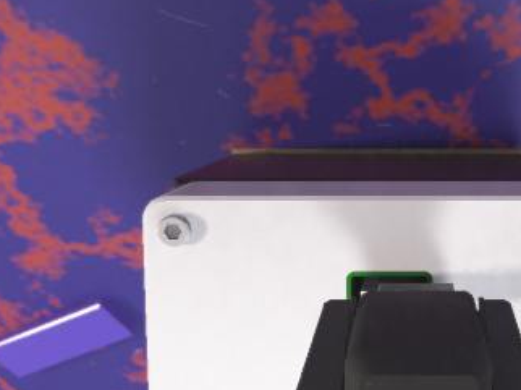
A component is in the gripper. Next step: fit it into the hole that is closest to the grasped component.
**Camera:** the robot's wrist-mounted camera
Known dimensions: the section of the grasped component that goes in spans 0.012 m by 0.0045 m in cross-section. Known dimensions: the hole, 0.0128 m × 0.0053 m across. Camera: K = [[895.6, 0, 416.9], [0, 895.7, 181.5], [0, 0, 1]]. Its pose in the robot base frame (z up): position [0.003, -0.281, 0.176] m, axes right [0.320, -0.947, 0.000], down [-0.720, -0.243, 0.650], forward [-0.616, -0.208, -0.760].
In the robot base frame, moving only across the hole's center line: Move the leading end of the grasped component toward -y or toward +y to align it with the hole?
+y
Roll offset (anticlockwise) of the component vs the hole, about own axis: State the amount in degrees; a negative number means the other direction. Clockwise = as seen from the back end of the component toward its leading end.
0
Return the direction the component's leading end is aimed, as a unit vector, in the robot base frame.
[-0.53, -0.17, -0.83]
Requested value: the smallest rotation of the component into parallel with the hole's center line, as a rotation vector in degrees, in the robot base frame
[0, 0, 0]
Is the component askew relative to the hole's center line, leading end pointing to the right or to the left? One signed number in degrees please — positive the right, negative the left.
0
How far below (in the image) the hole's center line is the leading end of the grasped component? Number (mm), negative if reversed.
0.0
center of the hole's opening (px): [389, 291]
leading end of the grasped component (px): [416, 296]
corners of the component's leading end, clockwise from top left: [378, 282], [453, 282], [453, 310], [379, 310]
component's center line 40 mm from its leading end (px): [418, 380]
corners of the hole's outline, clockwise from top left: [350, 275], [428, 275], [428, 307], [350, 307]
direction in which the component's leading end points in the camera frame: [-0.01, -0.12, 0.99]
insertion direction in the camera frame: [0.00, -0.11, 0.99]
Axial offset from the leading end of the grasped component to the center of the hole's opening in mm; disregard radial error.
Can't tell exactly from nearly end-on: roughly 0 to 7 mm. A side view would help.
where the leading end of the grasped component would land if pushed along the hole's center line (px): [416, 291]
